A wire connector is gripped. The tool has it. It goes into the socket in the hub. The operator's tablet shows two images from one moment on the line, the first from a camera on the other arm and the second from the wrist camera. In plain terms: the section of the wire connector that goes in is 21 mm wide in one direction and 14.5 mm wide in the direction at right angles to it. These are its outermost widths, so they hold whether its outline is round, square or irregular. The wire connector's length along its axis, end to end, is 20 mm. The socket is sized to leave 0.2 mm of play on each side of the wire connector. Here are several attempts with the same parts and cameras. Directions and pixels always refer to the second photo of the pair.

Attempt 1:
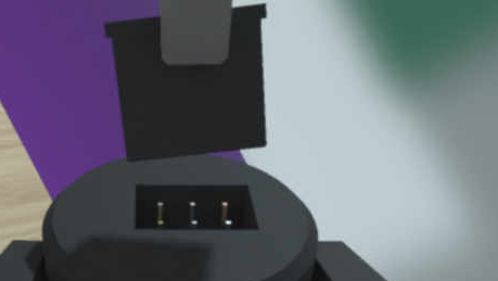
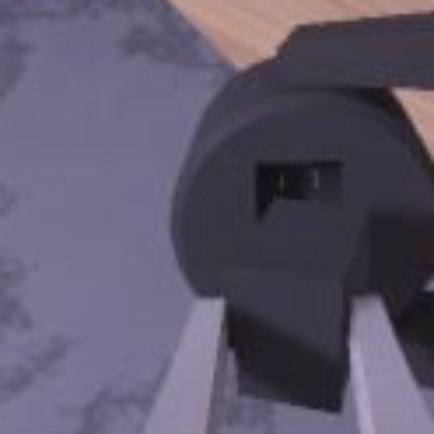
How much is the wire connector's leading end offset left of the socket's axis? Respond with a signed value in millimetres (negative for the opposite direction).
-3.2

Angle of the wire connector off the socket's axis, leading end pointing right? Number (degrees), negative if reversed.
17

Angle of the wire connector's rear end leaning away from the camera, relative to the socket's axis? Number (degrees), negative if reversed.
6

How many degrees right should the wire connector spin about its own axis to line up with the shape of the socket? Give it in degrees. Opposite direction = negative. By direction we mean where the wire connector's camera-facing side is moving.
0

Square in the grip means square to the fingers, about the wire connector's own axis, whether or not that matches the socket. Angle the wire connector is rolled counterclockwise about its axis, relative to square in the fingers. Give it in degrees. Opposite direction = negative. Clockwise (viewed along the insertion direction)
1

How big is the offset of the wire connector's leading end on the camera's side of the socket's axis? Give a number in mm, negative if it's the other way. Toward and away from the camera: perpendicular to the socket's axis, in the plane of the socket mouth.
-1.1
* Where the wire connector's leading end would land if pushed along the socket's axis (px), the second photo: (318, 224)
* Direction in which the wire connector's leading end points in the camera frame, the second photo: [0.28, -0.51, 0.81]

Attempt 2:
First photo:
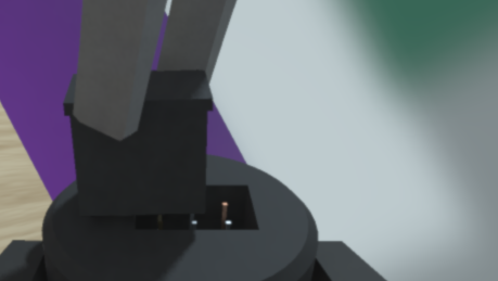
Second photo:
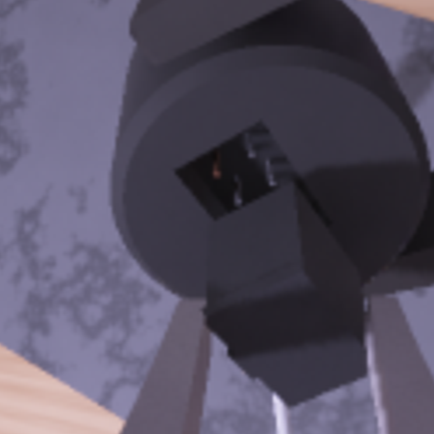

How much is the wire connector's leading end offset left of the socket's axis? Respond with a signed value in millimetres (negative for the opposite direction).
-3.3

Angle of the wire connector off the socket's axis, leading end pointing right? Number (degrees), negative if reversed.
3

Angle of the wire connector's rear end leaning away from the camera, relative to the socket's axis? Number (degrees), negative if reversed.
3

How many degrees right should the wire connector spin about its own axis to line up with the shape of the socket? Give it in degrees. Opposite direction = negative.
1

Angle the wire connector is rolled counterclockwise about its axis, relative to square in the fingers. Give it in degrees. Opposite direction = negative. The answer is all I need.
30

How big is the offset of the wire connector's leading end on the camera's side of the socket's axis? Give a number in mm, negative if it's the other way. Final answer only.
-8.6
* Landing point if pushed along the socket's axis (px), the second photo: (284, 240)
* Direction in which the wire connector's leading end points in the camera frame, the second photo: [-0.07, -0.64, 0.77]
